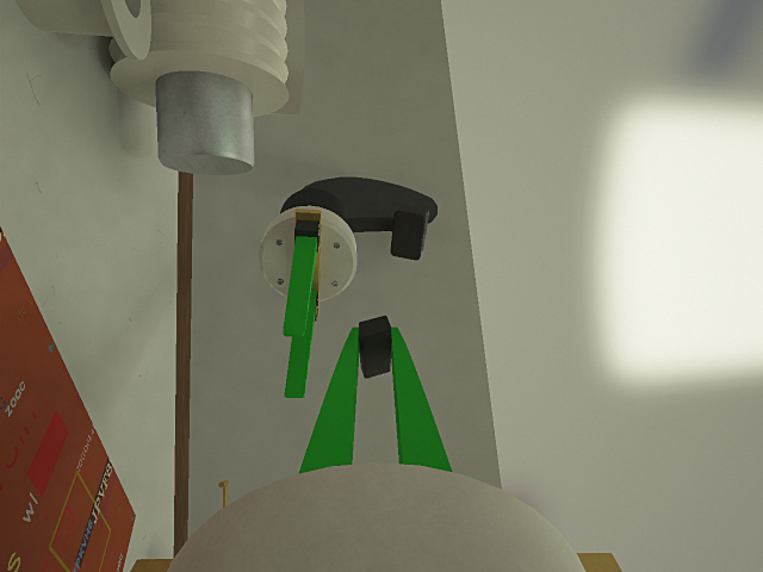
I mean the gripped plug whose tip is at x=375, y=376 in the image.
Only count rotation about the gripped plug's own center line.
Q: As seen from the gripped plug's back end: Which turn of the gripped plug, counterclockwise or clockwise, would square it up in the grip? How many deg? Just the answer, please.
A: 17° clockwise
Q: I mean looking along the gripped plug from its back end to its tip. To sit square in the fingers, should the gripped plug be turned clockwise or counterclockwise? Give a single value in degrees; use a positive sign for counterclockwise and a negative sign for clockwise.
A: -17
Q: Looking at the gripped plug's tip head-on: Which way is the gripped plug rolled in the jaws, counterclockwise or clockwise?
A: Clockwise
